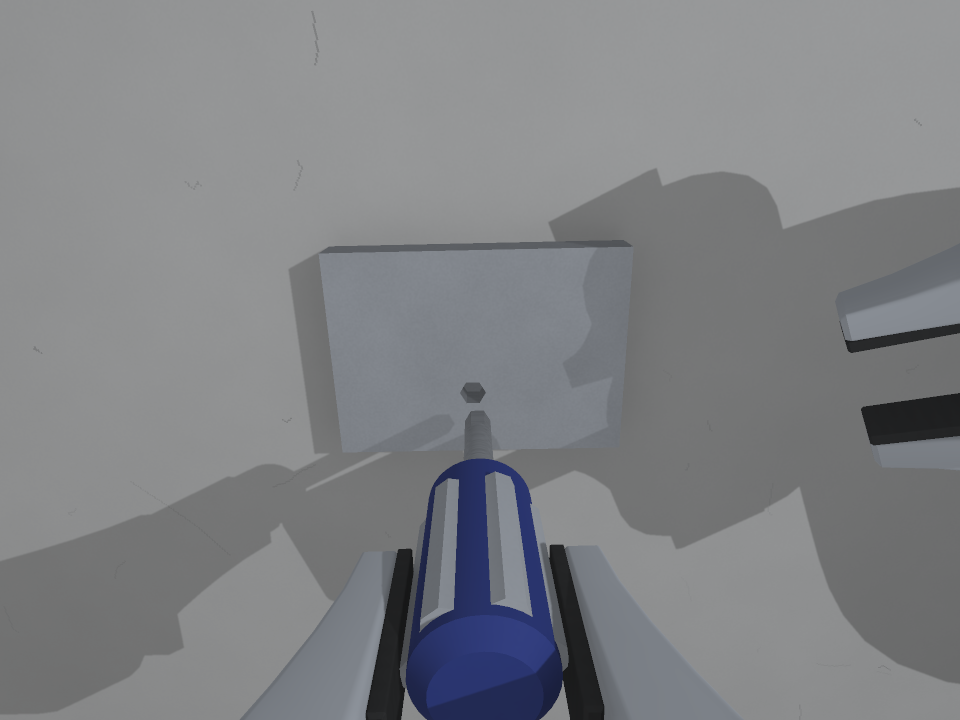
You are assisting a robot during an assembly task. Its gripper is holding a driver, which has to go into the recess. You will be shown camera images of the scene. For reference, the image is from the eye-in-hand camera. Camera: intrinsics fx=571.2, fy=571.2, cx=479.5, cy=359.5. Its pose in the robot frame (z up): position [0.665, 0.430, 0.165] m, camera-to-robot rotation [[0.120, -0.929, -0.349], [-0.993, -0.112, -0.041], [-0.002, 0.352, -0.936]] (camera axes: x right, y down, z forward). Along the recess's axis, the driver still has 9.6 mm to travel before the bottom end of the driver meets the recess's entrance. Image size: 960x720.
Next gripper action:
Swing the driver's tail end 3 degrees further from the camera, pivoting on its tip. Move the driver 1.5 mm to the left and 4.1 mm nearer to the camera. Then guide it straight in.
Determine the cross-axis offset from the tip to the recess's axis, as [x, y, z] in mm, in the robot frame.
[3.9, 1.9, 0.0]
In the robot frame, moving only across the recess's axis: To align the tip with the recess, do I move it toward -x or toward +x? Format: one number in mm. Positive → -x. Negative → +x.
-3.9
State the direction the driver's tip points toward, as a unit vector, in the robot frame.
[-0.05, 0.01, -1.00]
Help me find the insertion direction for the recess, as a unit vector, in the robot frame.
[0.00, 0.00, -1.00]
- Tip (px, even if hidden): (477, 420)
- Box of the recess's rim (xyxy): [460, 382, 485, 403]
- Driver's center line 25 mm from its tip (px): (478, 462)
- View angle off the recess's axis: 24 degrees
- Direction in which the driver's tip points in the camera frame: [-0.01, -0.30, 0.95]
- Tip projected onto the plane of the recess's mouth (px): (477, 405)
